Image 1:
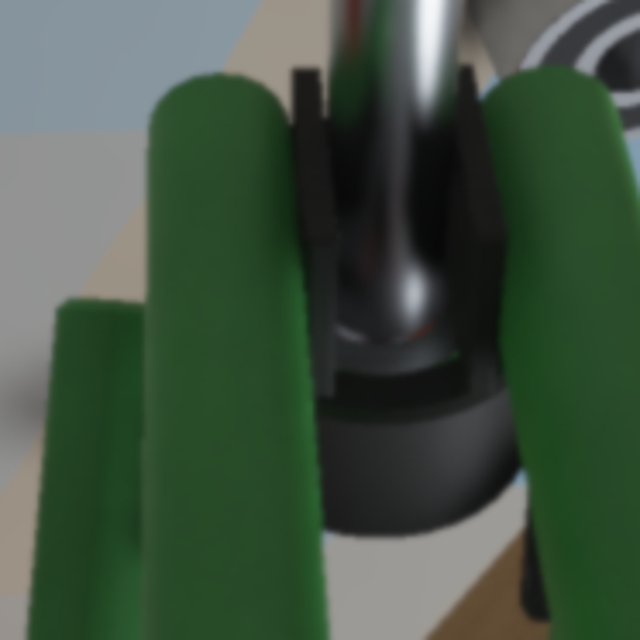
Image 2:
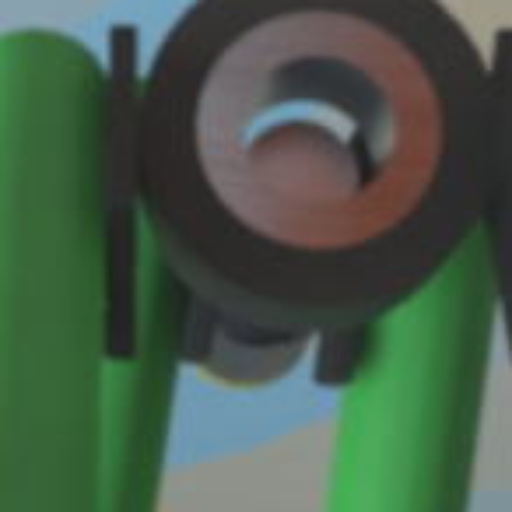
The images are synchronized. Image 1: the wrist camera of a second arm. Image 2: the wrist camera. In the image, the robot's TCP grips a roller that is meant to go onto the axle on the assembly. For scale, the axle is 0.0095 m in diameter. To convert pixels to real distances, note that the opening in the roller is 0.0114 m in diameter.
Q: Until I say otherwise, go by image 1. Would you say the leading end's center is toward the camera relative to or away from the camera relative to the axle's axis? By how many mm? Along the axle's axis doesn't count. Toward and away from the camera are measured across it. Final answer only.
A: away, 0.5 mm
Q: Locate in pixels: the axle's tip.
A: (381, 296)
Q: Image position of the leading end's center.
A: (377, 293)
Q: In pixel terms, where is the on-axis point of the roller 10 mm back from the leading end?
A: (373, 378)
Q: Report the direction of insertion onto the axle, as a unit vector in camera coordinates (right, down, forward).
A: [-0.07, -0.73, -0.68]
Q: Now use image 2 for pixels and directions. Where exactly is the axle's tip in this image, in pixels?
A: (298, 176)
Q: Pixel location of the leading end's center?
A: (303, 169)
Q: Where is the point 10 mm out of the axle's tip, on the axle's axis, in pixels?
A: (308, 149)
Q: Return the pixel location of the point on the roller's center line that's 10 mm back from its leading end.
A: (313, 141)
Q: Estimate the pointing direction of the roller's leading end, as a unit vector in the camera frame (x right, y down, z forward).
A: [0.06, 0.22, 0.97]
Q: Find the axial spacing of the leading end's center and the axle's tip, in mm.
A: 0.2 mm
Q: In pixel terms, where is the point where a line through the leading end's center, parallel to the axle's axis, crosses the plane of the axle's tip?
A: (302, 169)
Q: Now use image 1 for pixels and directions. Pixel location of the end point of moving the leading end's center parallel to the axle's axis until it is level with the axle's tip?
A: (377, 291)
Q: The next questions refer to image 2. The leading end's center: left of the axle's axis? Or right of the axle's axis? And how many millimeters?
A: right, 0.4 mm
